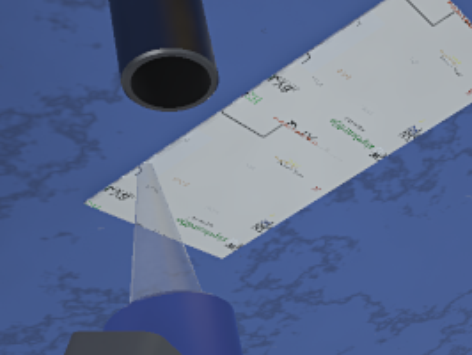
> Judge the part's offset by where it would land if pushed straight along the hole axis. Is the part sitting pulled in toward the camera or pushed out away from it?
Pulled in toward the camera, 3.2 mm.

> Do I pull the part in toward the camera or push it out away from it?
Push it out away from the camera, 3.2 mm.

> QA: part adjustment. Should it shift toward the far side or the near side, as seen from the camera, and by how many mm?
Far side, 3.2 mm

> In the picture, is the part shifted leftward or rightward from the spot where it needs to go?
It's shifted leftward.
